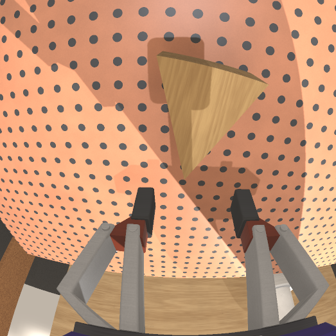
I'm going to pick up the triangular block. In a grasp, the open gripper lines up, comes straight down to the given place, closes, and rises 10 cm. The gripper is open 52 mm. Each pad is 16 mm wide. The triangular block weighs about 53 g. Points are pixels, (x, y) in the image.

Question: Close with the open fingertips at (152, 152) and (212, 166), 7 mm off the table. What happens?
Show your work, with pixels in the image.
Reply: Way in: clear.
The fingers overlap it by 29 mm from their tips.
Width at the pads: 4 mm
Once gripped, the pads press on it about 20° from head-on.
Weight: about 53 g
Center of mass: (201, 101), 49 mm horizontally from the middle of where it's gripped
The pads can hold that.
Answer: It's held firmly, and lifts cleanly.
